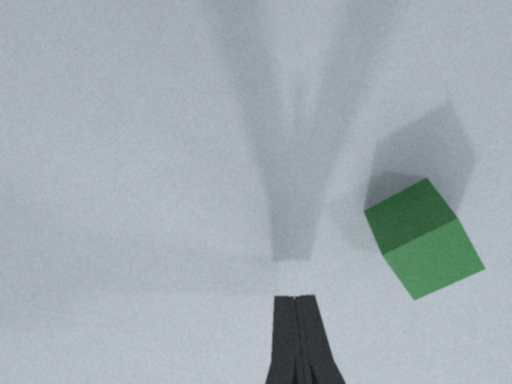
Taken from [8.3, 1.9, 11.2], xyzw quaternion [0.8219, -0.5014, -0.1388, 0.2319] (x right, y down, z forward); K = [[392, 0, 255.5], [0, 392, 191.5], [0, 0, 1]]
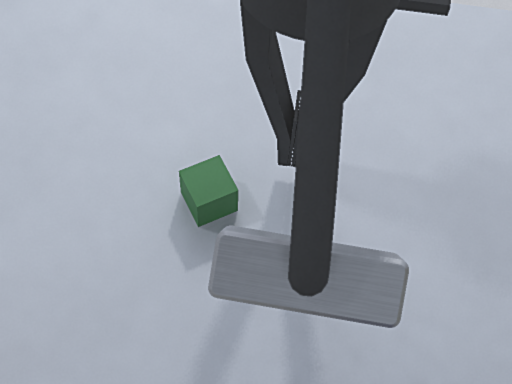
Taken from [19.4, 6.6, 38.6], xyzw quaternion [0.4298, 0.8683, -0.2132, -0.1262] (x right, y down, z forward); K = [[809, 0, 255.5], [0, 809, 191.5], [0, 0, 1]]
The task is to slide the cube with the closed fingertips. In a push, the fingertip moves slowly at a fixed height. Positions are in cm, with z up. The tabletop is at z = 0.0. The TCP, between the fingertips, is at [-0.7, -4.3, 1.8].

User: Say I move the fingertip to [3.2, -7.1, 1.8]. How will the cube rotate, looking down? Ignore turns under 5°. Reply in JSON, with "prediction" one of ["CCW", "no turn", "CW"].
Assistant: {"prediction": "CCW"}
